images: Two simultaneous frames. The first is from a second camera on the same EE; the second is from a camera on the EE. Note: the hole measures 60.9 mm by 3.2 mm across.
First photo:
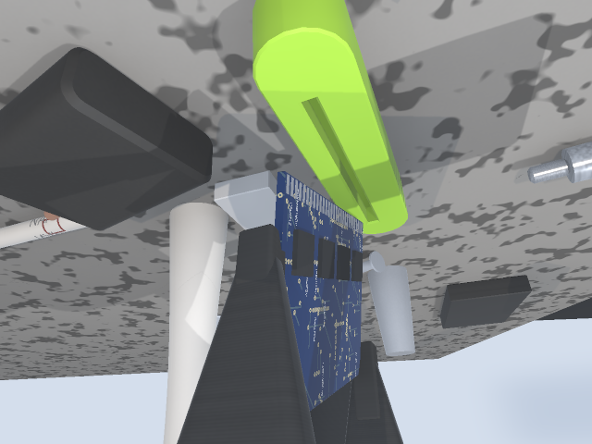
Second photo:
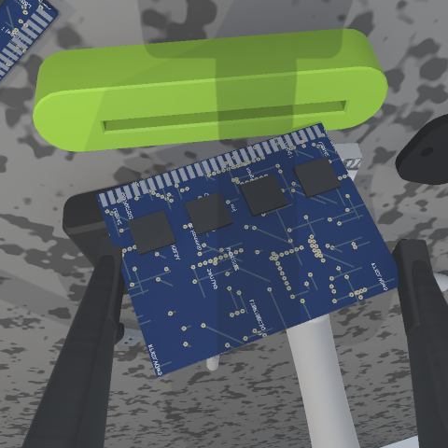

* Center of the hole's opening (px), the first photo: [348, 176]
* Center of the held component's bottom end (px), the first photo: [331, 203]
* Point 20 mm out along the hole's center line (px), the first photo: [358, 245]
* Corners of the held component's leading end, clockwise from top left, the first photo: [279, 172], [287, 172], [362, 221], [357, 221]
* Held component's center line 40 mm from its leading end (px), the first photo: [326, 371]
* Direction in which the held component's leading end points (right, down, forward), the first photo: [0.05, -0.99, 0.15]
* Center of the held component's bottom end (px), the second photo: [212, 158]
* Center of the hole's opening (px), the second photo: [226, 117]
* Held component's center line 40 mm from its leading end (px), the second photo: [275, 305]
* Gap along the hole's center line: 9.5 mm
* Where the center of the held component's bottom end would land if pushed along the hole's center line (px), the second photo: [208, 131]
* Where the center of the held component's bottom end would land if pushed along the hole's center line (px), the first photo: [328, 171]
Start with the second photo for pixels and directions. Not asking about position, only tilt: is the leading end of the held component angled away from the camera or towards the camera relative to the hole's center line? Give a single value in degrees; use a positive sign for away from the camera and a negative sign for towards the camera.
-14
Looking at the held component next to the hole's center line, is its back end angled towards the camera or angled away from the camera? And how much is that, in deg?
Away, 14°
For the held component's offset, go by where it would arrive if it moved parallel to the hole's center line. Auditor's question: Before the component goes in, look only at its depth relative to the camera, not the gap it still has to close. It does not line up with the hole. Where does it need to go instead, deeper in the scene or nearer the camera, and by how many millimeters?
Nearer the camera, 3.6 mm
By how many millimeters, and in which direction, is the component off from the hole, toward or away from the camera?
3.6 mm away from the camera
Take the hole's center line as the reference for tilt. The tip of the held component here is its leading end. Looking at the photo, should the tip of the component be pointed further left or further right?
It should be pointed further right.
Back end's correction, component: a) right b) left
b
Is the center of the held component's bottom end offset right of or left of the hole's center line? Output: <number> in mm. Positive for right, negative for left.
-5.1
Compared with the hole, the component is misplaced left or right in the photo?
Left
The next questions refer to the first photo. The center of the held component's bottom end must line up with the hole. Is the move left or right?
Right
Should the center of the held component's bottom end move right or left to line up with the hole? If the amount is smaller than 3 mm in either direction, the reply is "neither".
Right
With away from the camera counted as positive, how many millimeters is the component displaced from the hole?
-3.5 mm
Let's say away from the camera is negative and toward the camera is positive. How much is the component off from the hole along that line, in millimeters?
+3.5 mm
